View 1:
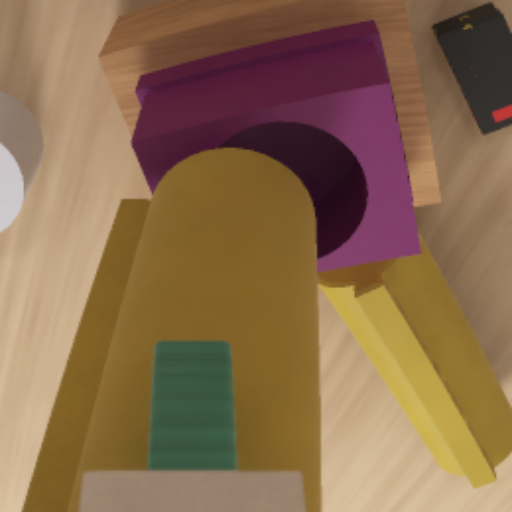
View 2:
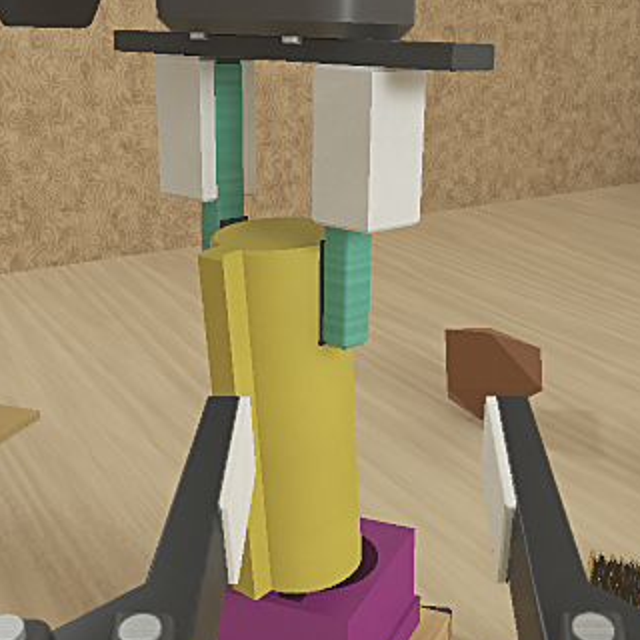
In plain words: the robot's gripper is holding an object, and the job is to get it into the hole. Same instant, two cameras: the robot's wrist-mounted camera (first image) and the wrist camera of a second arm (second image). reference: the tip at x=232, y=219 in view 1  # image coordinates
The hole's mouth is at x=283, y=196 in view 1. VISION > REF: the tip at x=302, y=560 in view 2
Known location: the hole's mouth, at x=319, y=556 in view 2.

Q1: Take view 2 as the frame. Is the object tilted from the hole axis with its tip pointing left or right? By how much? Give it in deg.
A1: Right, 2°
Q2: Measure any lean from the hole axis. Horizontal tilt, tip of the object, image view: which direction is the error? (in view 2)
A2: Right
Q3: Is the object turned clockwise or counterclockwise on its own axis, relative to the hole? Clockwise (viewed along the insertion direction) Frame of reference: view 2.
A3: Clockwise
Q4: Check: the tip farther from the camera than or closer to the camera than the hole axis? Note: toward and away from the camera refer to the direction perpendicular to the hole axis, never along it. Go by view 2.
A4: Closer
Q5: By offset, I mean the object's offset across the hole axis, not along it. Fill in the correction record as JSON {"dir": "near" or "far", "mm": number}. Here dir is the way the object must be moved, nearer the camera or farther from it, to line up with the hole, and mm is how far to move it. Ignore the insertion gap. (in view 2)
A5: {"dir": "far", "mm": 10.8}
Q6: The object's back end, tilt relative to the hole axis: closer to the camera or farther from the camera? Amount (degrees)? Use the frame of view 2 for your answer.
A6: Closer, 1°
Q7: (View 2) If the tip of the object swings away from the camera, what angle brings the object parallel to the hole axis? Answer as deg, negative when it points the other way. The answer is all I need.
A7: -1
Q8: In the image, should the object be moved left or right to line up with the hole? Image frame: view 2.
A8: Right
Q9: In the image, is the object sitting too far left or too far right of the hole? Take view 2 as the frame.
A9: Left
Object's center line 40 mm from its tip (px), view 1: x=219, y=322
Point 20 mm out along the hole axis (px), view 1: x=285, y=241
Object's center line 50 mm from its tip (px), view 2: x=292, y=420
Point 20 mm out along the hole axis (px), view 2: x=318, y=504
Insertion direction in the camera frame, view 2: [0.00, 0.92, 0.39]
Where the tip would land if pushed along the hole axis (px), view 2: x=302, y=575
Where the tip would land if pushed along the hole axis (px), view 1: x=232, y=207
